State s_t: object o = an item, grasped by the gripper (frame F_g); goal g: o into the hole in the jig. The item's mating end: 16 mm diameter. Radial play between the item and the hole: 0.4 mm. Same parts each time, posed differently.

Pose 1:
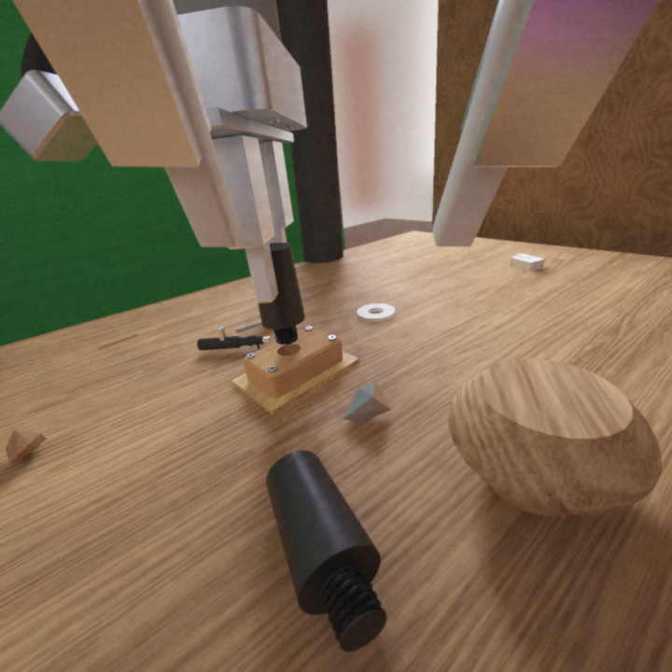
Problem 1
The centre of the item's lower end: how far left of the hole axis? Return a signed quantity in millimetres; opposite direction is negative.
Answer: 0
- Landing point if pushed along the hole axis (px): (289, 349)
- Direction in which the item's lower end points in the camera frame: [0.10, 0.89, 0.45]

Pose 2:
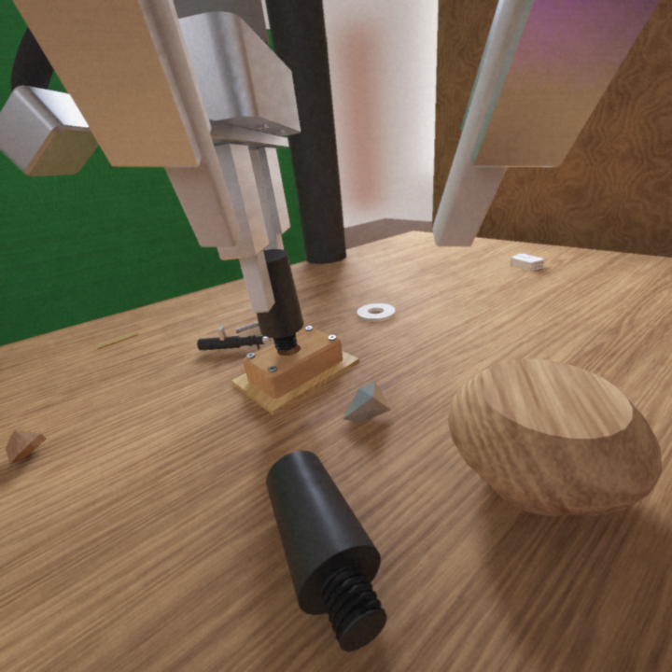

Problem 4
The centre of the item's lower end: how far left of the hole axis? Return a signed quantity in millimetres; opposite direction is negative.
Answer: 1
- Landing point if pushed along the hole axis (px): (287, 351)
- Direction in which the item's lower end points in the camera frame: [0.11, 0.84, 0.52]

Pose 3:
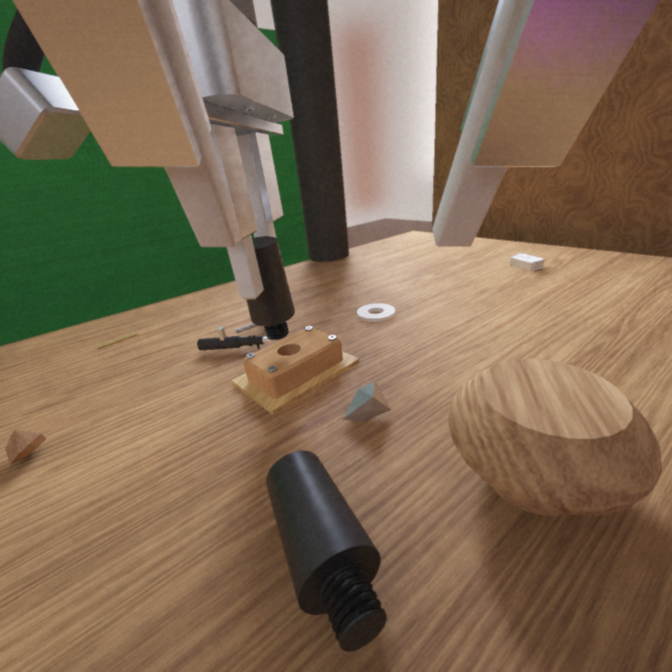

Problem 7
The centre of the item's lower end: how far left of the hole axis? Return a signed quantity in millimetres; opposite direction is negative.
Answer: 6
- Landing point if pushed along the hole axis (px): (281, 350)
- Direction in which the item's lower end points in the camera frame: [0.11, 0.84, 0.53]

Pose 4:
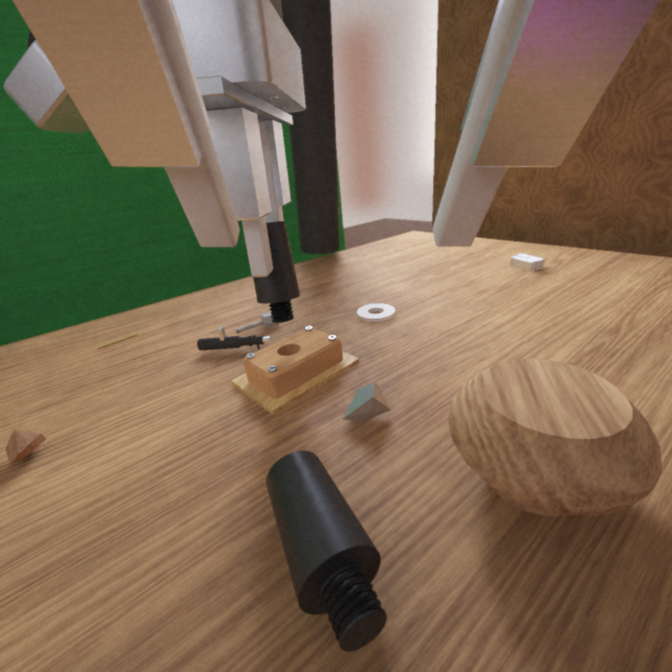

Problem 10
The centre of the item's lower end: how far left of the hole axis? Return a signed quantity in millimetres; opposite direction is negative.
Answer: 0
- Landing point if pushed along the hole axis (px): (287, 345)
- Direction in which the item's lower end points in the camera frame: [0.13, 0.95, 0.30]

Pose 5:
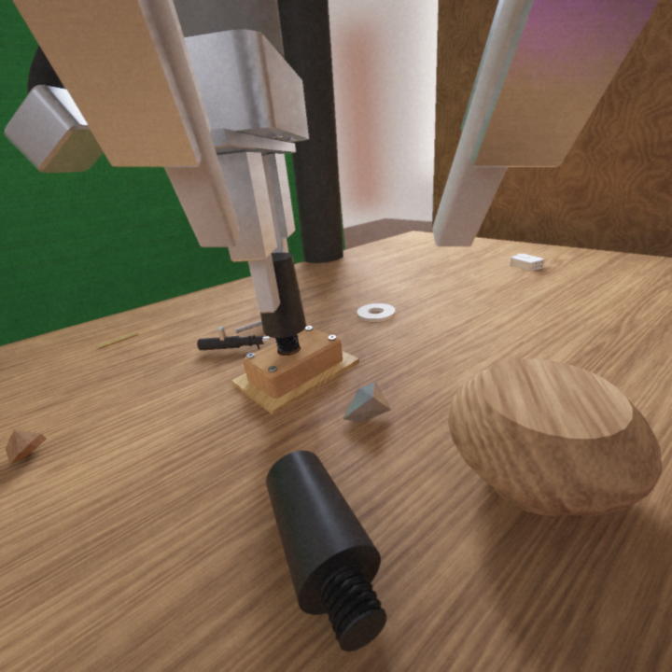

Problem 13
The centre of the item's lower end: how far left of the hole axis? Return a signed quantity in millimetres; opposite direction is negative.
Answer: 0
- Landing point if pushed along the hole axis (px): (289, 349)
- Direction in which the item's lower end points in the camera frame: [0.10, 0.89, 0.45]

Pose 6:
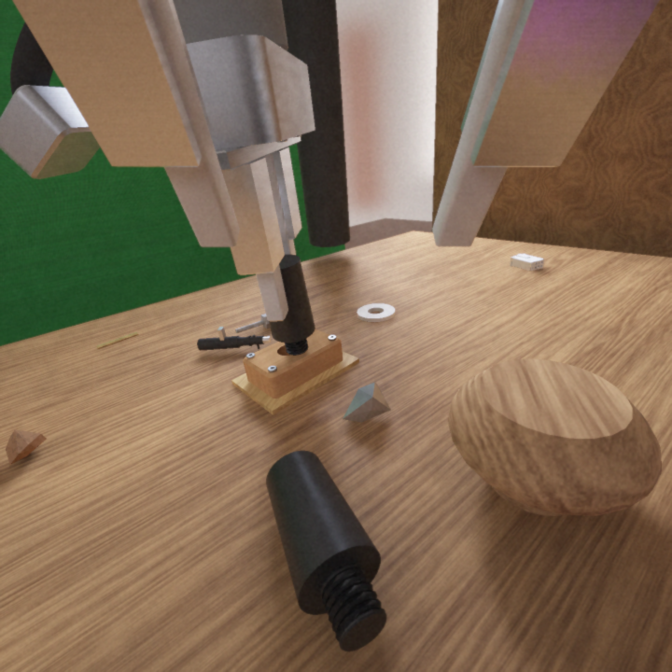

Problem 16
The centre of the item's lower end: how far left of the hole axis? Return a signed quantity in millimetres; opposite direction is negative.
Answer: -6
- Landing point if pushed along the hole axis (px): (297, 350)
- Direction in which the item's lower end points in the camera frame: [0.11, 0.84, 0.54]

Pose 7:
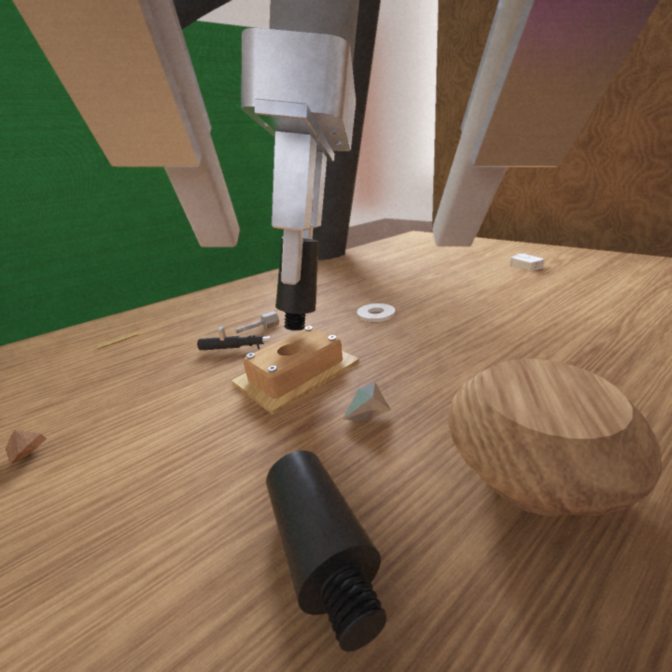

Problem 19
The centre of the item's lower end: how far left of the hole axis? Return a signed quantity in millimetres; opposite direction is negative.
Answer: -7
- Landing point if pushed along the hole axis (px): (295, 336)
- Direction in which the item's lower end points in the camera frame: [-0.11, 0.93, 0.34]

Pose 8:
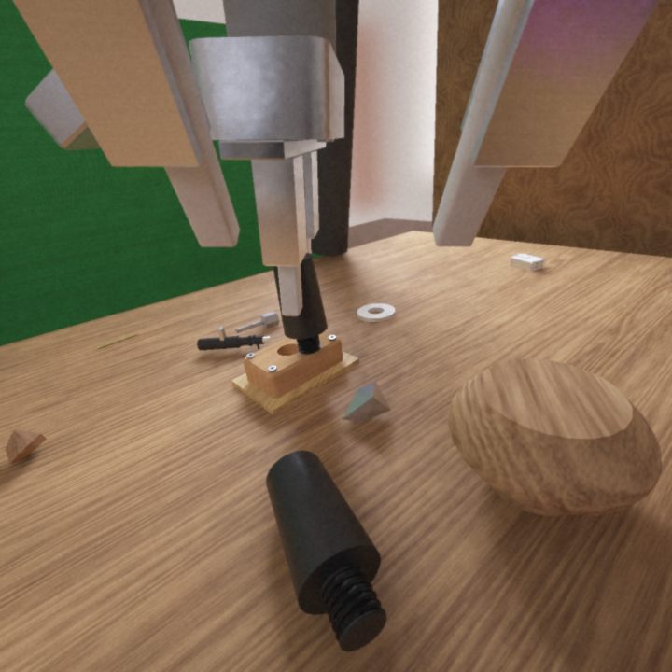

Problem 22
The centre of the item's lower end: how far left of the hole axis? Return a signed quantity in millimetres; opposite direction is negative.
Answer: -14
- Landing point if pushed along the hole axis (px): (309, 349)
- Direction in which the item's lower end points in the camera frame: [0.14, 0.89, 0.43]
